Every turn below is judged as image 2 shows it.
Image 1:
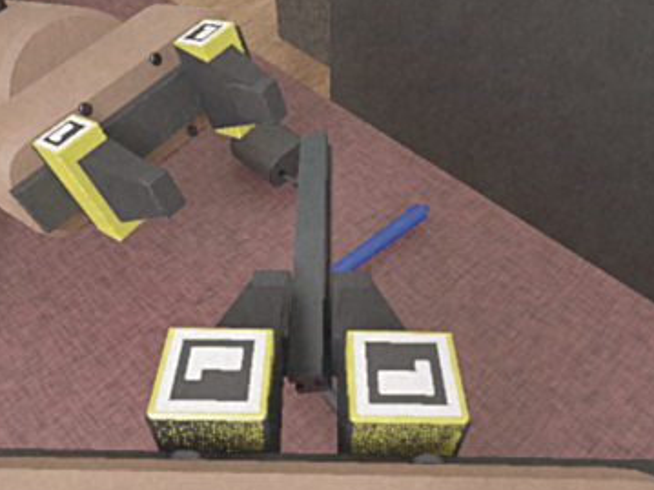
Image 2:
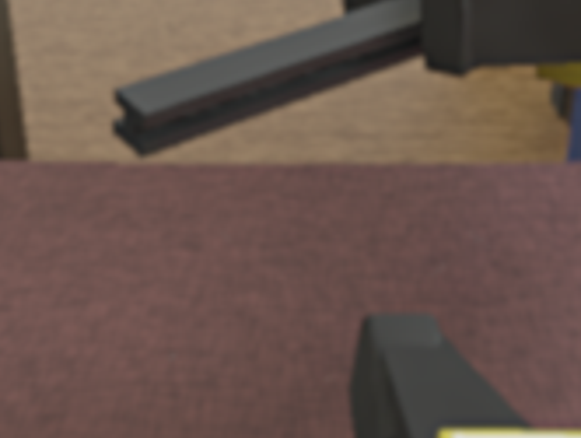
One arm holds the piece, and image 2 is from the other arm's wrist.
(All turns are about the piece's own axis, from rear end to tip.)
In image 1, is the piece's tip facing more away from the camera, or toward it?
away
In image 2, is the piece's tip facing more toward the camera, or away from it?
toward
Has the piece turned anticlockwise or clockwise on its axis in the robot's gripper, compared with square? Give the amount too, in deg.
clockwise, 18°
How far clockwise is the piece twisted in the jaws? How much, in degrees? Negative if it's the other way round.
+18
